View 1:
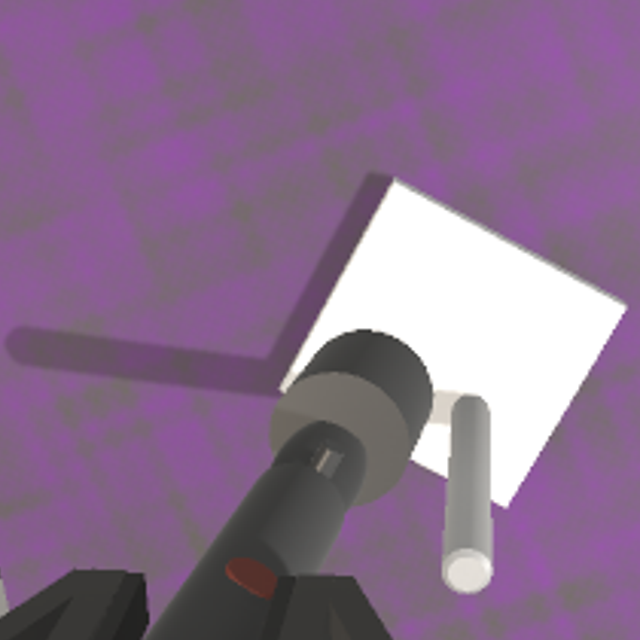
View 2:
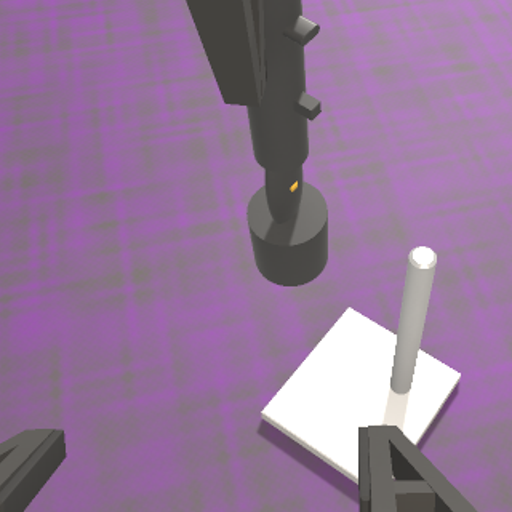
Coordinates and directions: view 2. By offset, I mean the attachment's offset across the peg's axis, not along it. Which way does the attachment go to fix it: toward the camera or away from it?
Away from the camera, 10.0 mm.
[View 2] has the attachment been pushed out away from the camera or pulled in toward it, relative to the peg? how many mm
pulled in toward the camera, 10.0 mm
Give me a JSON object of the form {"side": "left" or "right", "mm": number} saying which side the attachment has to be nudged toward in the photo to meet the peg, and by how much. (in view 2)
{"side": "right", "mm": 28.9}
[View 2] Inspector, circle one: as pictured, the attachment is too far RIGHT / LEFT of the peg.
Left
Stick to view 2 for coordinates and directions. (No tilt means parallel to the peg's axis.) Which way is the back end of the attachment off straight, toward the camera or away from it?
Toward the camera, by 7°.
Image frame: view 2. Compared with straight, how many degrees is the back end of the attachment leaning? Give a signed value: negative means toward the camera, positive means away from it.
-7°
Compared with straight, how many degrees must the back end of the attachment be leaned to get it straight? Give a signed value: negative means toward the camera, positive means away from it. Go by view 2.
+7°
